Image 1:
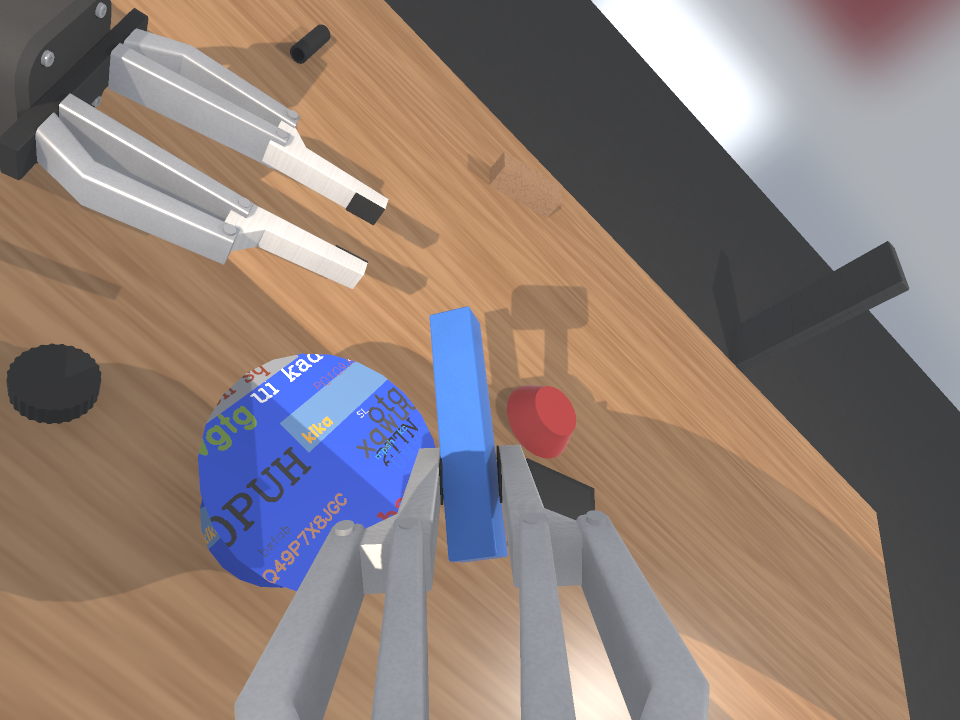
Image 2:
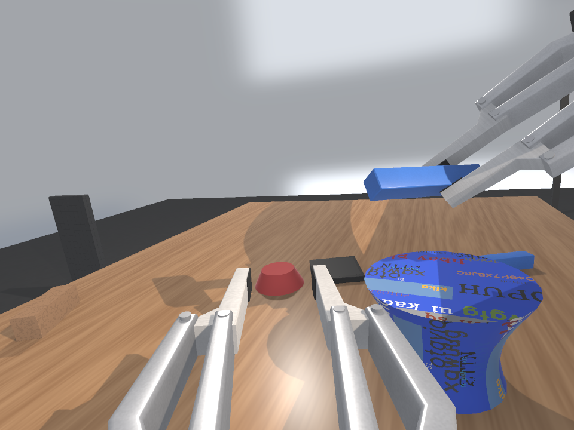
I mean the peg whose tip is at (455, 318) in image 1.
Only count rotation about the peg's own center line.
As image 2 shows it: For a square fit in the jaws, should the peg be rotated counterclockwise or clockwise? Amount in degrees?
16 deg counterclockwise

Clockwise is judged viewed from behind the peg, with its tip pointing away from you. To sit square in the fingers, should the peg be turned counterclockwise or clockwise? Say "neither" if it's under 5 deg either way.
clockwise

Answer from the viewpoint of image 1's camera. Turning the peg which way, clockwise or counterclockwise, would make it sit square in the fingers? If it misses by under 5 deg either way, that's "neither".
clockwise
